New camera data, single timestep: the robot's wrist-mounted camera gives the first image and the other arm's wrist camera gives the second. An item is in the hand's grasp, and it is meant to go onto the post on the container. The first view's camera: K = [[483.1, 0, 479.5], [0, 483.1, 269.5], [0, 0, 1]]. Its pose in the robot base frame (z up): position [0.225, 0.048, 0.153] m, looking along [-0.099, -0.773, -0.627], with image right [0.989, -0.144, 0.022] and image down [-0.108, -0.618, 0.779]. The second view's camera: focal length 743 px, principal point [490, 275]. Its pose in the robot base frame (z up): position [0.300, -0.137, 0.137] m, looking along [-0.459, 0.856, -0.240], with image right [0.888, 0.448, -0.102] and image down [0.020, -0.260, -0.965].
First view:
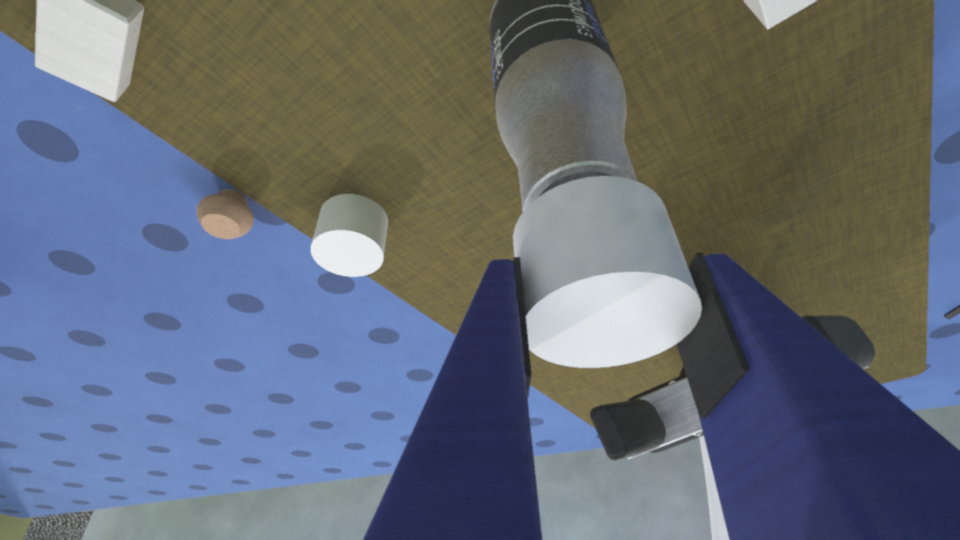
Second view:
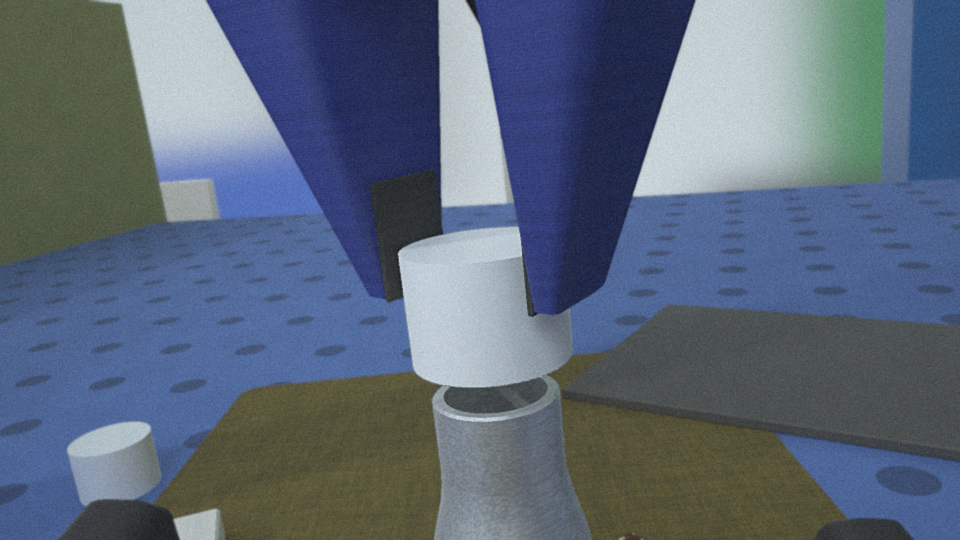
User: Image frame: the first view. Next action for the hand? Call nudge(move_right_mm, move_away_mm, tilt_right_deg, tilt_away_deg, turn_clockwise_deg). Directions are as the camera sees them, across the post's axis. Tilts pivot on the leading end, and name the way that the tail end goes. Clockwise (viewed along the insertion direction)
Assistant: nudge(-0.2, -0.1, 0, 0, 0)
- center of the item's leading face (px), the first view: [588, 233]
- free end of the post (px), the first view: [581, 209]
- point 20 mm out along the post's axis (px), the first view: [598, 287]
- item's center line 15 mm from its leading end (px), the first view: [602, 296]
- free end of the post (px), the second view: [495, 391]
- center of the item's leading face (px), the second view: [492, 356]
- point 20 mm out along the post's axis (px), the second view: [484, 287]
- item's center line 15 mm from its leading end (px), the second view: [484, 278]
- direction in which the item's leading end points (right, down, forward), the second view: [0.10, 0.97, 0.24]
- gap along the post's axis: 7 mm
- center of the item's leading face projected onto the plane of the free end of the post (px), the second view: [496, 391]
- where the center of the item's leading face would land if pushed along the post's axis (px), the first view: [582, 209]

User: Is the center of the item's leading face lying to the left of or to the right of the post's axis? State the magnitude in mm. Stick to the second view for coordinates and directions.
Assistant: 0 mm
